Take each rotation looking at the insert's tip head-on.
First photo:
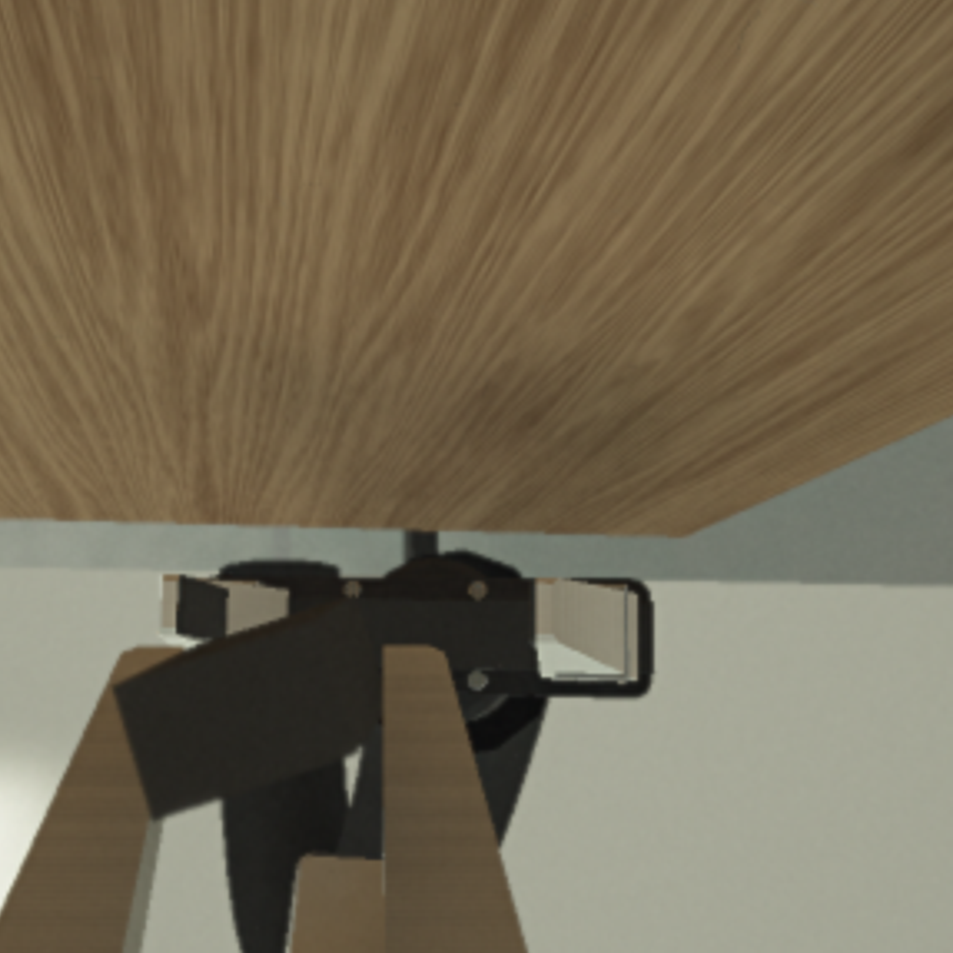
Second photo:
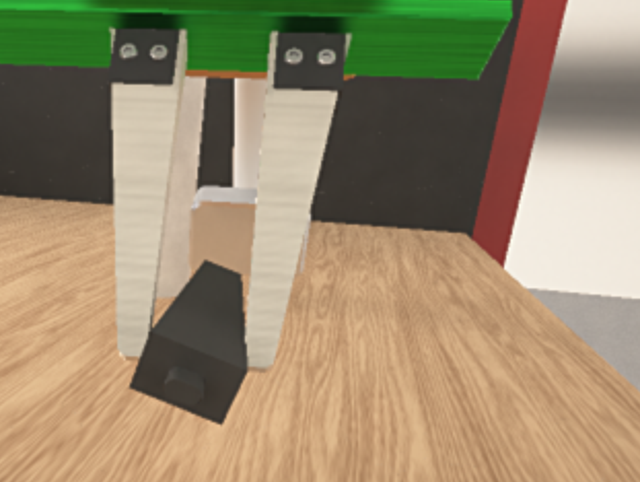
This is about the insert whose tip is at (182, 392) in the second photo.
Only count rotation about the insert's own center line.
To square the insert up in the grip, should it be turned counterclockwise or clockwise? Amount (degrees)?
counterclockwise, 18°

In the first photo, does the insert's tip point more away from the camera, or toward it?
away

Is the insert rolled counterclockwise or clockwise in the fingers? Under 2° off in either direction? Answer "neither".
clockwise
